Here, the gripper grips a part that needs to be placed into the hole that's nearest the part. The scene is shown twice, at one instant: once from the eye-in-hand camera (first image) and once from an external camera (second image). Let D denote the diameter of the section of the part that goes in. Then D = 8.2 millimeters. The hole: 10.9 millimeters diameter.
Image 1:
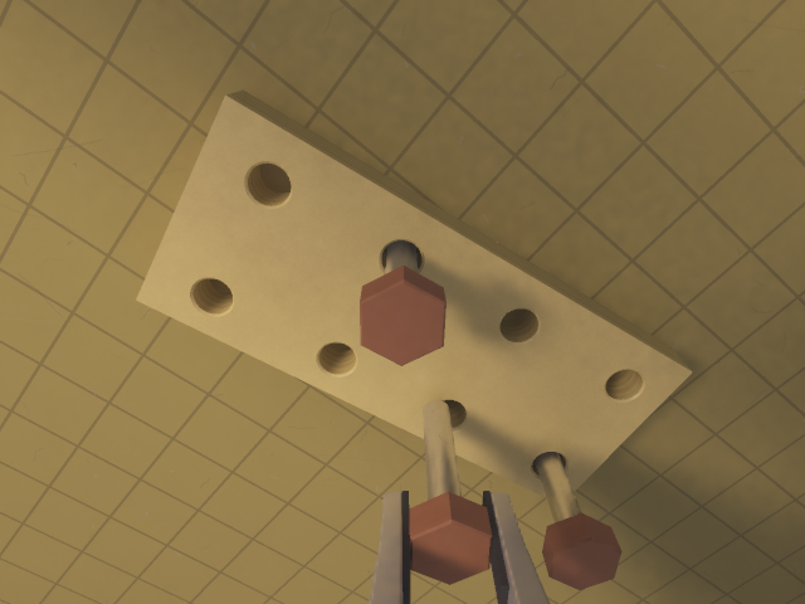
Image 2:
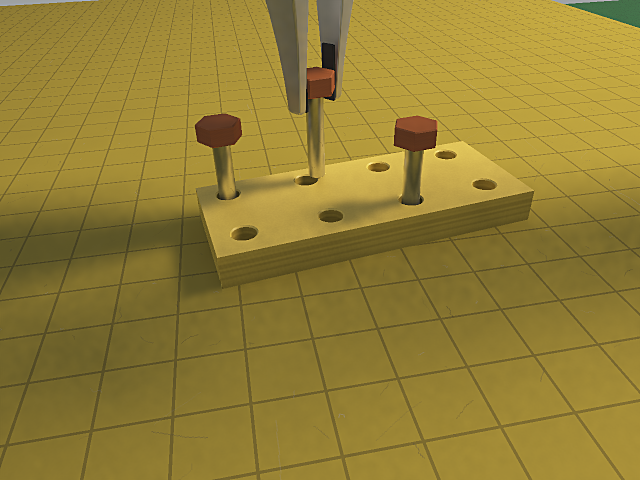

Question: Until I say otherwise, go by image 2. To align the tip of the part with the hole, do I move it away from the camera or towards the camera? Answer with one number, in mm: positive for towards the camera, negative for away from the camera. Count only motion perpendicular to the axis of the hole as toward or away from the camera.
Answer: +0.8
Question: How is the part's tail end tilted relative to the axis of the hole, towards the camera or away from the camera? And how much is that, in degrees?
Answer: 0°
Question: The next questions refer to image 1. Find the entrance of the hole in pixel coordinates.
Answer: (448, 415)
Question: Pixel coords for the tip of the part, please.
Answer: (435, 409)
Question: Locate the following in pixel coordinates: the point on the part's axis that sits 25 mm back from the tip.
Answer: (442, 470)
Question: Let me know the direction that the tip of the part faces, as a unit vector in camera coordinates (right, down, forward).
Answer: [0.00, -0.42, 0.91]
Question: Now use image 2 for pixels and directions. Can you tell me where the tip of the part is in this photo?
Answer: (316, 175)
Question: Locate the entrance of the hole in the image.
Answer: (305, 179)
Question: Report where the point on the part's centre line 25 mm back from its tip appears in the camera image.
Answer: (315, 127)
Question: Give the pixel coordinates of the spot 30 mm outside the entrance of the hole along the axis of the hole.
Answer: (303, 121)
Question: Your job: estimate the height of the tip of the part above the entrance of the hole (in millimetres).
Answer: 1.7
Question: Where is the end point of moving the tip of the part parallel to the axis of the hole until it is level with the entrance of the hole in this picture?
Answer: (317, 178)
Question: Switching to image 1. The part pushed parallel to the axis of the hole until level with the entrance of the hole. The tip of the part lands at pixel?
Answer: (435, 406)
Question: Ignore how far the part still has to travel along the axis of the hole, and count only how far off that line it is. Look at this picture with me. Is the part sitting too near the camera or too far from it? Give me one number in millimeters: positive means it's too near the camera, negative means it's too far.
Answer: +4.1 mm
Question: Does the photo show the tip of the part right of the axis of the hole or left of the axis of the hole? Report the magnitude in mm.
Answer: 3.7 mm left
